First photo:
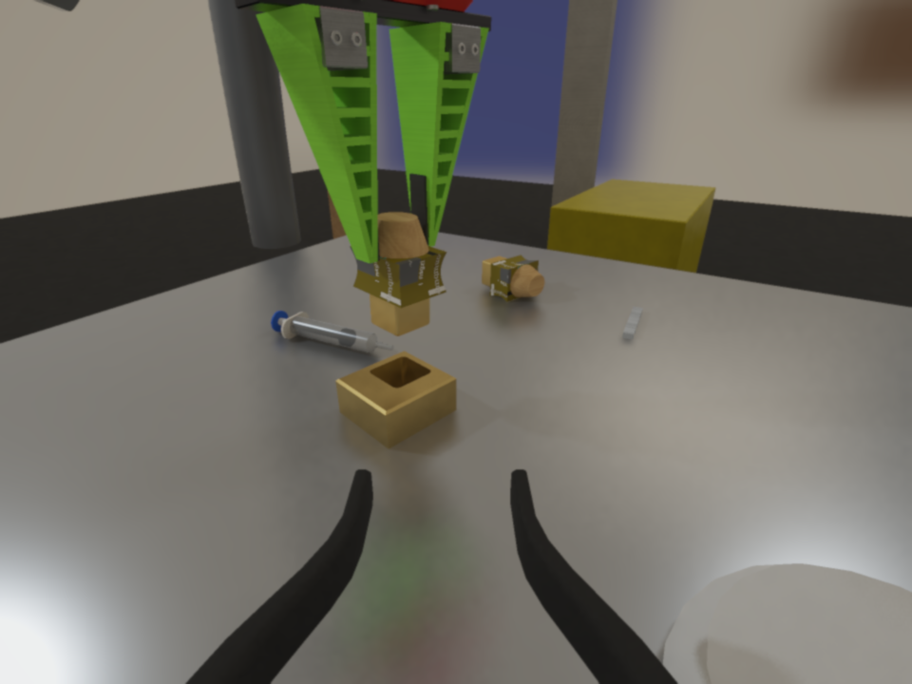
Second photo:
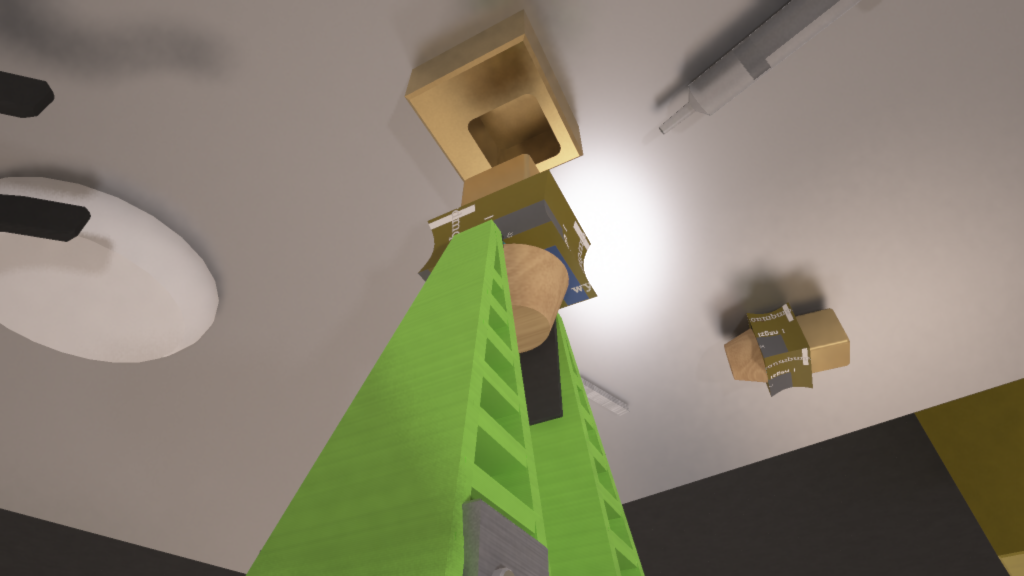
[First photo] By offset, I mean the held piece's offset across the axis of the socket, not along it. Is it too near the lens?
Yes
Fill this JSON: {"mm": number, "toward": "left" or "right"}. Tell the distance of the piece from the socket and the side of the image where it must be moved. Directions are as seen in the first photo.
{"mm": 1.7, "toward": "left"}
